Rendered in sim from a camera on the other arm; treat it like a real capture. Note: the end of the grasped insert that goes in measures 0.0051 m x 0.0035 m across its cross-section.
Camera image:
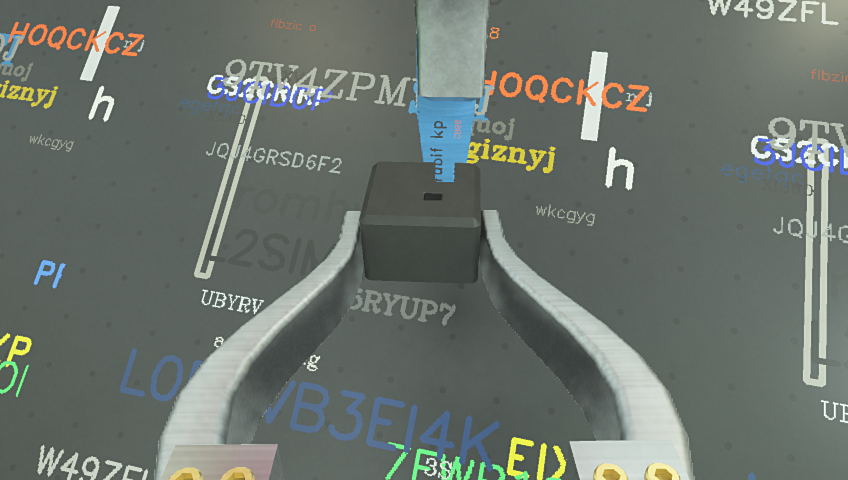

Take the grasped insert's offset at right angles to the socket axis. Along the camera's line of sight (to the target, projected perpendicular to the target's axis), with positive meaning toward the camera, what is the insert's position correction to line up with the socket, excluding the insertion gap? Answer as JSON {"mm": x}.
{"mm": -8}
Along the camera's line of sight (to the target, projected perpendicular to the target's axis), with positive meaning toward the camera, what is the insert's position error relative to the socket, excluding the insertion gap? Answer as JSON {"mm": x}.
{"mm": 8}
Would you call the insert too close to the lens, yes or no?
Yes
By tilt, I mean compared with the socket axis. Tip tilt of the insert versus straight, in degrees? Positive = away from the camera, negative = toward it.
-5°
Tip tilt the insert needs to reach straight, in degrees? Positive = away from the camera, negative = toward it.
+5°
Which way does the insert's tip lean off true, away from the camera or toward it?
Toward
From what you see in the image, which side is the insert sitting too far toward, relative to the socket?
The right
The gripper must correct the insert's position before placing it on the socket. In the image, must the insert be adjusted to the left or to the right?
To the left
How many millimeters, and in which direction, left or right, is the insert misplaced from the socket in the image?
3 mm, right
